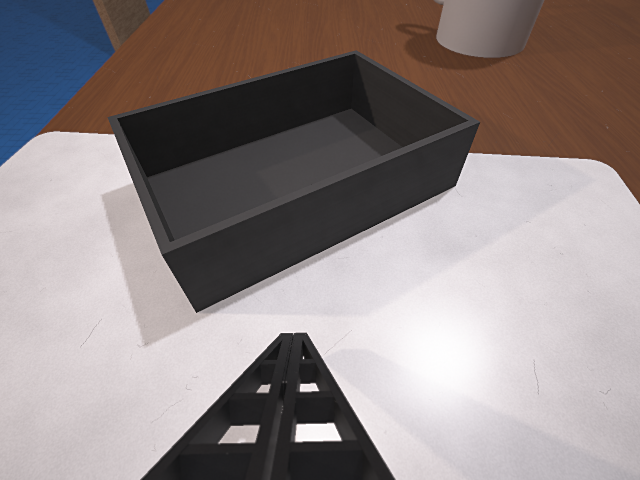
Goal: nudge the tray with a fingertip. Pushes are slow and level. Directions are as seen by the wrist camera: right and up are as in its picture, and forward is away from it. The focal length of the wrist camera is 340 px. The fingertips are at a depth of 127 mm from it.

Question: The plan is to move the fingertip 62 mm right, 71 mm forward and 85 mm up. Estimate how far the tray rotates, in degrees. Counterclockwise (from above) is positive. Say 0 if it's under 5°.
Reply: 16

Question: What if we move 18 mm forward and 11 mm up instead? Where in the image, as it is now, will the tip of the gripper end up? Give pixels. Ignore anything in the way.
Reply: (297, 301)

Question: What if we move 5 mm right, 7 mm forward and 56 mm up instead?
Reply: (308, 194)

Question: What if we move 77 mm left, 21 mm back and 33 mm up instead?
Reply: (43, 256)

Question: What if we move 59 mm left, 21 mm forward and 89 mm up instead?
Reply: (162, 123)

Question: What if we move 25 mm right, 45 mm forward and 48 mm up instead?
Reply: (349, 219)
